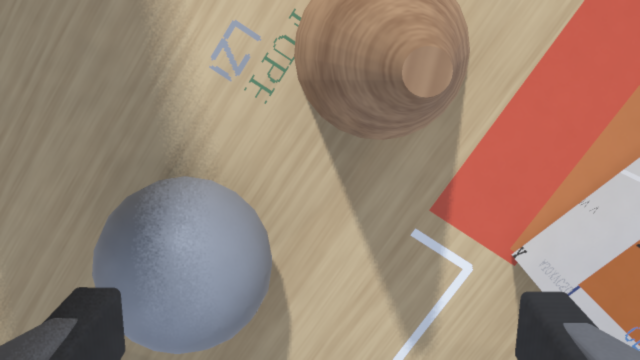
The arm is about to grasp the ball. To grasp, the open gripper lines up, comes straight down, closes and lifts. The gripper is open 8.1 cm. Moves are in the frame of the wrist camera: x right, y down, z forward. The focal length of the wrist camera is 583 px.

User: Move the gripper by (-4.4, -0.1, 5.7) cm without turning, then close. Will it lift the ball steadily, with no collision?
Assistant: Yes.

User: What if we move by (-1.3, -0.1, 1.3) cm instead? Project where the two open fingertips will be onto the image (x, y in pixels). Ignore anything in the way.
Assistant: (87, 301) and (440, 305)
